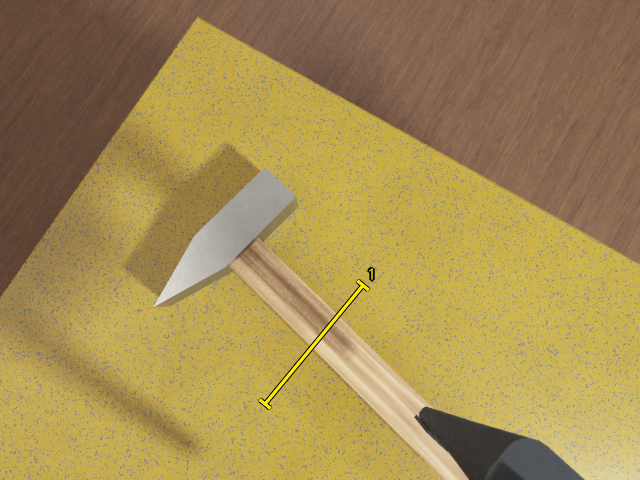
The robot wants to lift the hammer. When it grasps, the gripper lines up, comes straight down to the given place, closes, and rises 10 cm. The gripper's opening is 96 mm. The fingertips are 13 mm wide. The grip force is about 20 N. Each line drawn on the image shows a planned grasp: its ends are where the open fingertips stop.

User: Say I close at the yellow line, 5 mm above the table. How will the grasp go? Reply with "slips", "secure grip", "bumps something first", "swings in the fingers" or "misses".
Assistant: swings in the fingers
